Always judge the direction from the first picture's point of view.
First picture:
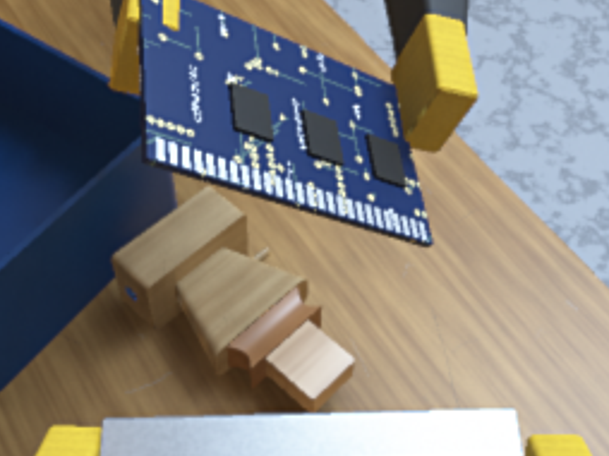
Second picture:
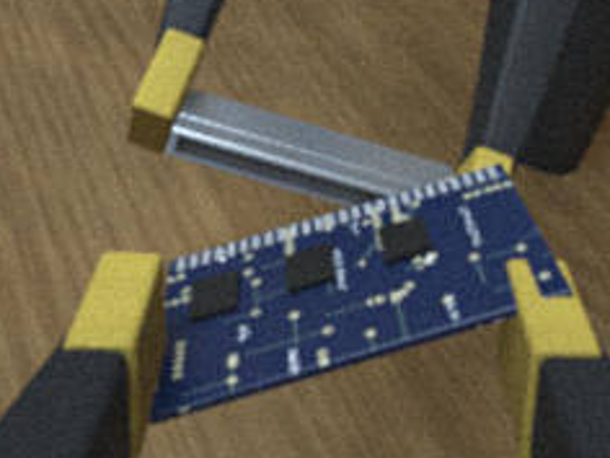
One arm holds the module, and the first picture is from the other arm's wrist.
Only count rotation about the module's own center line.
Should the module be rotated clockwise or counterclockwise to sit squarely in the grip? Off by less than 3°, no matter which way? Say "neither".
counterclockwise
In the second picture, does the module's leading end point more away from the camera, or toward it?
away
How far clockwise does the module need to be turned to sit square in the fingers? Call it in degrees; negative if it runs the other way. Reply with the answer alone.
-17
